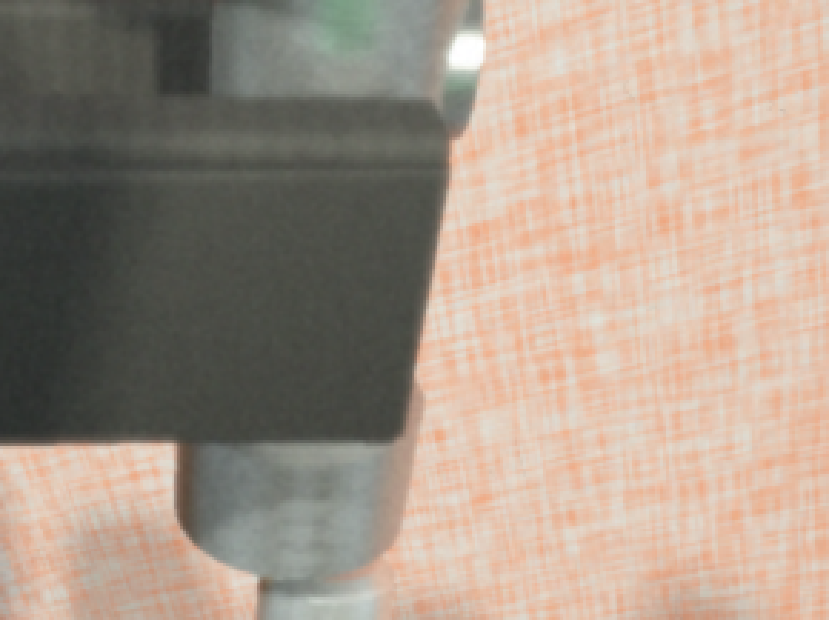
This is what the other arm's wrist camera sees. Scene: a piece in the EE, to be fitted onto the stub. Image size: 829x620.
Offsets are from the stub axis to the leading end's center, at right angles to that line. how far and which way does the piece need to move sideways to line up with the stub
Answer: 4 mm right
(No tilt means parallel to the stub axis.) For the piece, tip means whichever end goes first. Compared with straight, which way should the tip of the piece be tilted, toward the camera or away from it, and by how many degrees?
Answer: Toward the camera, 13°
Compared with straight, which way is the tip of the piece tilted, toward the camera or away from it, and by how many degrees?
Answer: Away from the camera, 13°
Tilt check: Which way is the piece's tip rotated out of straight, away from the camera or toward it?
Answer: The tip is rotated 13° away from the camera.
